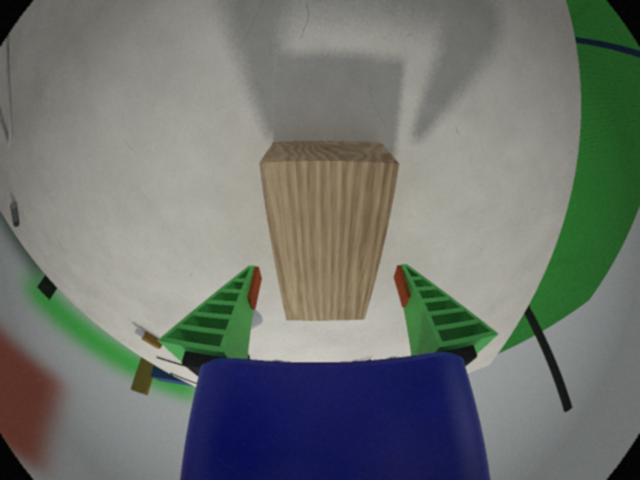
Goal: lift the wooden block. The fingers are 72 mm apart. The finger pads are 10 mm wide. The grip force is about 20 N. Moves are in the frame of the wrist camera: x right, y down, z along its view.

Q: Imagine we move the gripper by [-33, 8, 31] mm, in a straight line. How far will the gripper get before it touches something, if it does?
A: About 27 mm

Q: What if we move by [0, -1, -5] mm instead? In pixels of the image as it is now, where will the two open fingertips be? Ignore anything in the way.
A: [258, 271] and [398, 270]

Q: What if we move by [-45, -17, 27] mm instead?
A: [208, 240] and [312, 239]
